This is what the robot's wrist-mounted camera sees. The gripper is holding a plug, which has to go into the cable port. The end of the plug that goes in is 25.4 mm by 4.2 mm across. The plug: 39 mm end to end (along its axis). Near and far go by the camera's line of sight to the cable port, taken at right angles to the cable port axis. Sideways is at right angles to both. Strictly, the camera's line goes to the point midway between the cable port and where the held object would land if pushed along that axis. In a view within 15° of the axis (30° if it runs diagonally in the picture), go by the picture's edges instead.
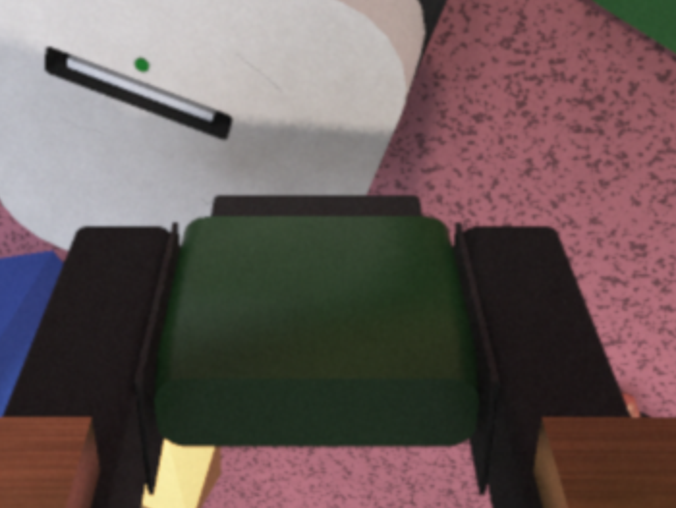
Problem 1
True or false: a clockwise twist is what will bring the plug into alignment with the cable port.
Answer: True
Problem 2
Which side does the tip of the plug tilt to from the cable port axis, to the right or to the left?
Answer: left
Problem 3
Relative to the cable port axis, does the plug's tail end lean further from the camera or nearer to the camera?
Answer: nearer
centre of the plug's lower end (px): (316, 209)
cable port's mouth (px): (137, 93)
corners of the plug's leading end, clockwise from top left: (213, 194), (419, 194), (418, 223), (215, 223)
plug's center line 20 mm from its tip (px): (316, 299)
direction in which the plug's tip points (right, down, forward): [0.00, -0.54, 0.84]
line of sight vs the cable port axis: 44 degrees
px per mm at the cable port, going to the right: 7.8
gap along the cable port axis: 10.2 mm
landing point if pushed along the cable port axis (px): (336, 156)
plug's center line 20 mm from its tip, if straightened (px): (271, 330)
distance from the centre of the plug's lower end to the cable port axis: 27.4 mm
